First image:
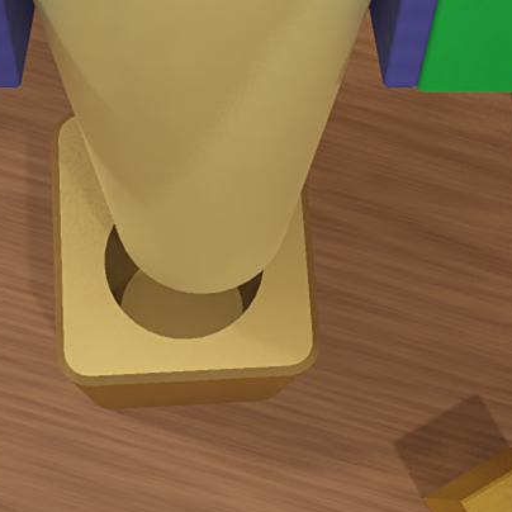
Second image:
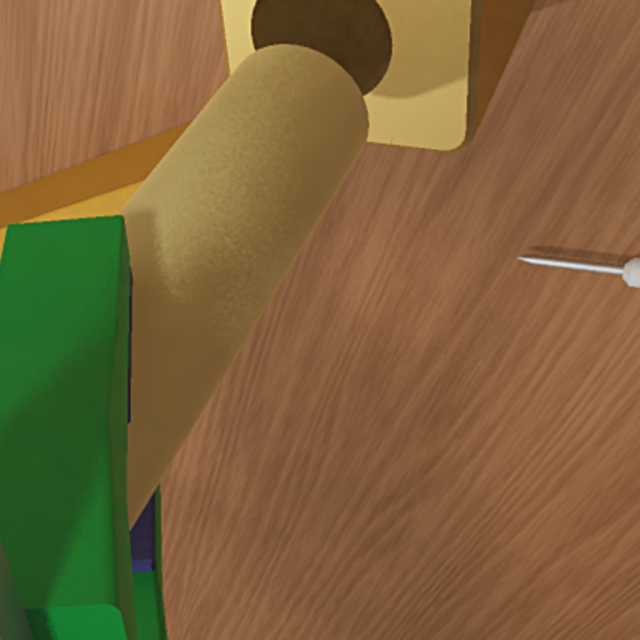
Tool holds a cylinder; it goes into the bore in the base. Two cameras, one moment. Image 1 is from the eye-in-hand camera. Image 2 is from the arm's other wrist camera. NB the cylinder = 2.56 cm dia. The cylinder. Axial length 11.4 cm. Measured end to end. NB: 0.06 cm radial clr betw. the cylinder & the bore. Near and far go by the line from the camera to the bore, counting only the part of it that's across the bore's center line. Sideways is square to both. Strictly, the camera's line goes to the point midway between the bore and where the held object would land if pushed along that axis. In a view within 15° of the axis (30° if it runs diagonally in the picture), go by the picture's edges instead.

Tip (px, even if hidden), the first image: (202,211)
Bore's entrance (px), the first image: (184,260)
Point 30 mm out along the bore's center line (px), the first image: (186,207)
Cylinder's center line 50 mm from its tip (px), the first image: (202,65)
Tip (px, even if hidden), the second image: (300,108)
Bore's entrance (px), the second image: (319,39)
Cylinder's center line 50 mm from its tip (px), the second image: (173,288)
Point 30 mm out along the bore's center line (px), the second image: (257,132)
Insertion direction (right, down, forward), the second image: [0.43, -0.68, 0.59]
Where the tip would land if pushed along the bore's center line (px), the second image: (335,53)
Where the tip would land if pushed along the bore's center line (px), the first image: (198,243)
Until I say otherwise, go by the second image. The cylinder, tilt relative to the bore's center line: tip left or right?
Right
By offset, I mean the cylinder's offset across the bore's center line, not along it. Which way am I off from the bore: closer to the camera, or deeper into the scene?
Deeper into the scene.
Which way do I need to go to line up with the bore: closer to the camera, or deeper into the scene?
Closer to the camera.
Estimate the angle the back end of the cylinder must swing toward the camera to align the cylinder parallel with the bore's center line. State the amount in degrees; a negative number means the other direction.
-1
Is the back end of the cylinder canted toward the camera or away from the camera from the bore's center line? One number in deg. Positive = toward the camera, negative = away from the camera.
1
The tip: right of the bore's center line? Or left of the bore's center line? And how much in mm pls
Right, 3.8 mm
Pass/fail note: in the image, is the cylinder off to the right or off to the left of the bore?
Off to the right
